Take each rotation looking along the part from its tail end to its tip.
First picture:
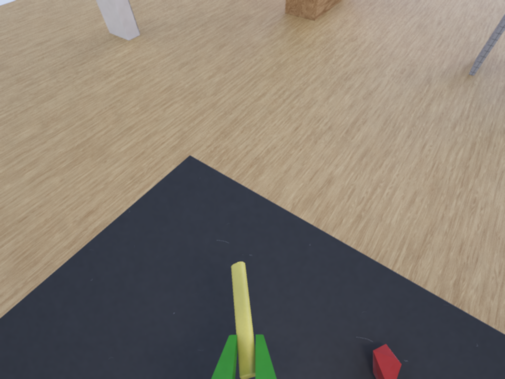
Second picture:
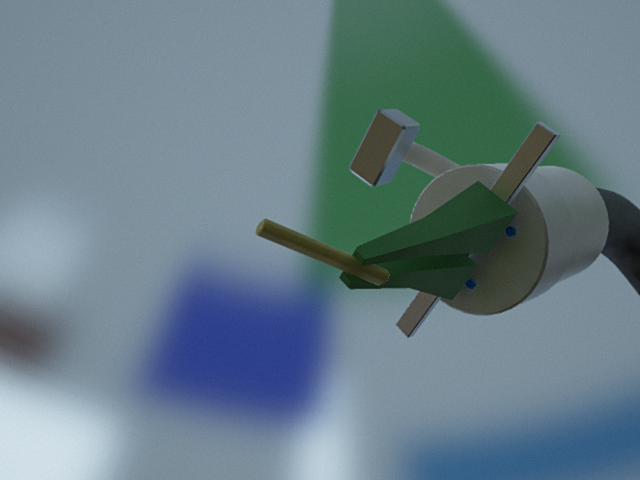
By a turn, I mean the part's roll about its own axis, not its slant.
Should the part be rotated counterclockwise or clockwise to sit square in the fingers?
clockwise
